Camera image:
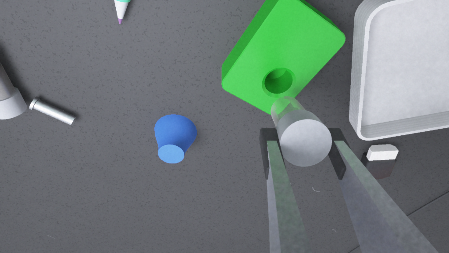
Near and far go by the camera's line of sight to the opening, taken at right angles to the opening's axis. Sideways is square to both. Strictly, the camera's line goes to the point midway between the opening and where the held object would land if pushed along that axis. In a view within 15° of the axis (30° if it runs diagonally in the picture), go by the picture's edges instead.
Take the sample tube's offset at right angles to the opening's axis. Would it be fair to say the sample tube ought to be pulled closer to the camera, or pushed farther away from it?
pulled
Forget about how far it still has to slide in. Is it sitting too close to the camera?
No
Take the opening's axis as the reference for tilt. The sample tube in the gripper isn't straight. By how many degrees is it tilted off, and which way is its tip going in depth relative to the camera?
19°, tip away from the camera
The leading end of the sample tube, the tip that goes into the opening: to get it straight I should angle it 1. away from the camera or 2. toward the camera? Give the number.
2
